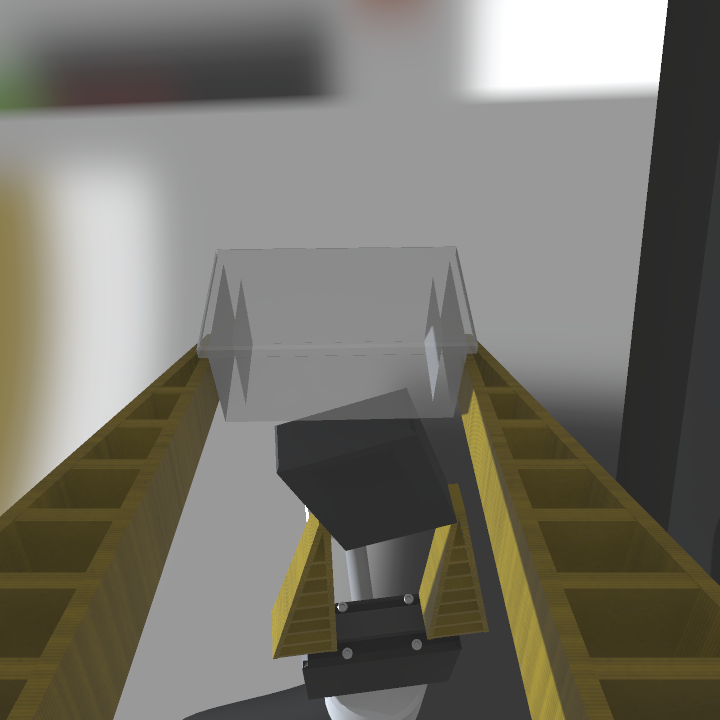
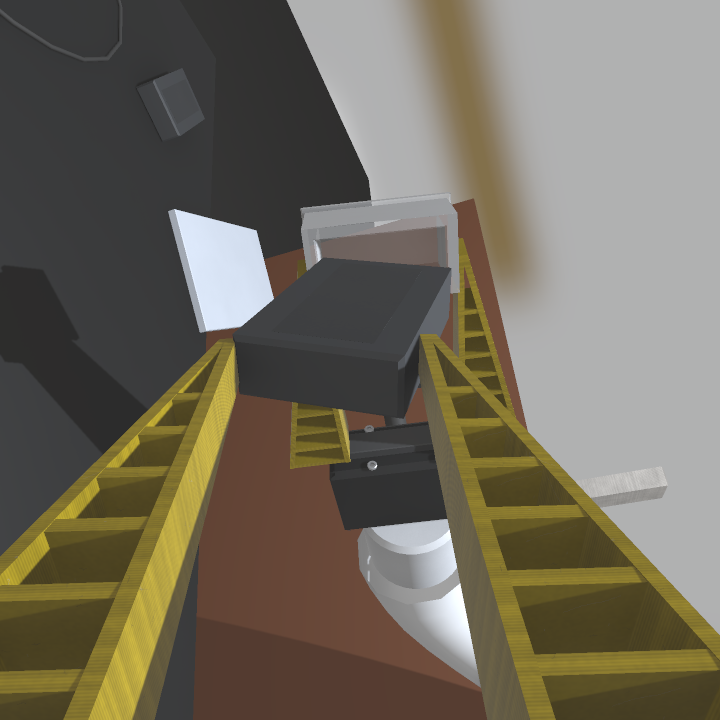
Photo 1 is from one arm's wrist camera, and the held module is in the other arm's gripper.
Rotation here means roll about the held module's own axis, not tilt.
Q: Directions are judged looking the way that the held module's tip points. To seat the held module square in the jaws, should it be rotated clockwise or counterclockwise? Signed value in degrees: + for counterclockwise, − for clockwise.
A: 0
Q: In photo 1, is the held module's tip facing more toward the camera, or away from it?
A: toward
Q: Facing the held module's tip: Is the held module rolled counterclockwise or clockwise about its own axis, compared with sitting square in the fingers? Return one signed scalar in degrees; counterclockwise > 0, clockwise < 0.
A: 0
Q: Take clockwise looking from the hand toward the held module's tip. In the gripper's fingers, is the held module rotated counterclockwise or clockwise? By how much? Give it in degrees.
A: 0°
